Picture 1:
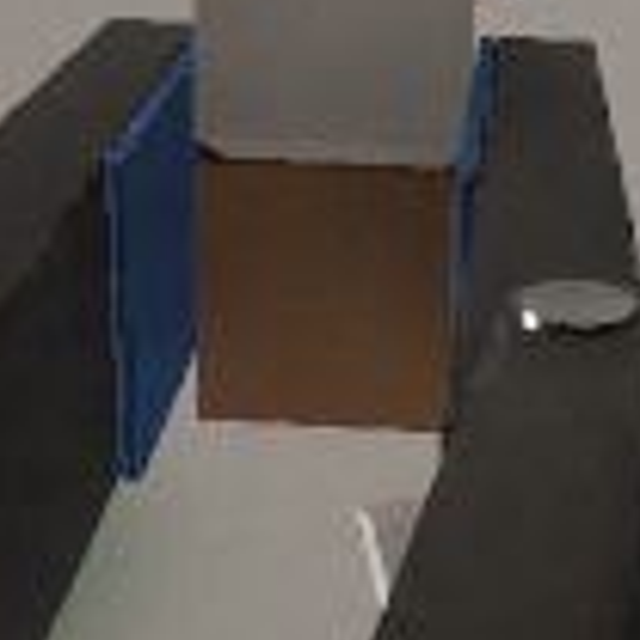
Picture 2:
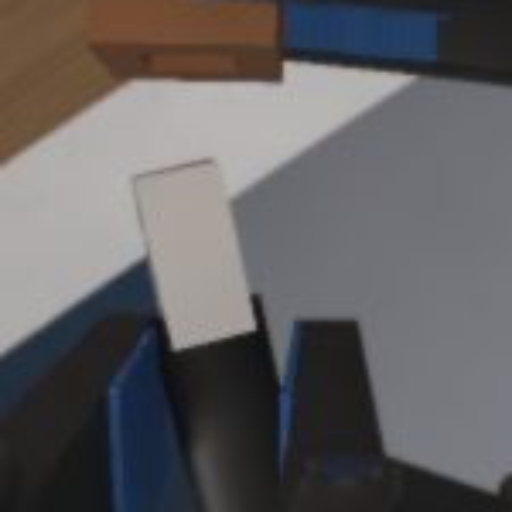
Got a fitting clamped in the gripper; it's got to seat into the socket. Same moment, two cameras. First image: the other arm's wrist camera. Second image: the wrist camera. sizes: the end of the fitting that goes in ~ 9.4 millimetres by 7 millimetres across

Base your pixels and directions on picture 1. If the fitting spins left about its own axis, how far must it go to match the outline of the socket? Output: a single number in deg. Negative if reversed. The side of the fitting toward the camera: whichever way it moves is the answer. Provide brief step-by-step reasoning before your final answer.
Across its leading end, its midline runs from (367, 517) to (460, 496)
Matched to the socket, that would run from (367, 515) to (461, 498)
So it's rolled about 14° right
So: 14
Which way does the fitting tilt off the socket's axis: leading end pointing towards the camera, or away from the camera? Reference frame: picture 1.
away
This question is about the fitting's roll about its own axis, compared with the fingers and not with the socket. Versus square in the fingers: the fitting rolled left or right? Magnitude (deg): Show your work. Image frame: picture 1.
Across its leading end, its midline runs from (367, 517) to (460, 496)
Square in the fingers, that would run from (367, 514) to (460, 498)
So it's rolled about 16° right
So: 16 degrees right
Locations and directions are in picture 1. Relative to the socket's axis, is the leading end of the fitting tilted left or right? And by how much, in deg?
13 degrees left
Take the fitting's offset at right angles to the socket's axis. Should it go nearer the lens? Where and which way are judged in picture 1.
Yes
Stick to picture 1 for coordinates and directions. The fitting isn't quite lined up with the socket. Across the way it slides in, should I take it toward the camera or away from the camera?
toward
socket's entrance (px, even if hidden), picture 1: (346, 372)
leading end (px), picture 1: (414, 506)
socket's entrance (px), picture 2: (189, 63)
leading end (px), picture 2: (173, 168)
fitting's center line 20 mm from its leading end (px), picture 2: (212, 344)
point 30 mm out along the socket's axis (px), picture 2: (177, 349)
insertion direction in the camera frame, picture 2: [0.02, -1.00, 0.07]
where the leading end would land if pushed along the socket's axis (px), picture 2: (178, 73)
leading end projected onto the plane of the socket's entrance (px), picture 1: (415, 366)
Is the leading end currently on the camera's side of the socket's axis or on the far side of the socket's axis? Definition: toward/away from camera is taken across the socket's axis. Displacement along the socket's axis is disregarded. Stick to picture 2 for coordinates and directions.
far side
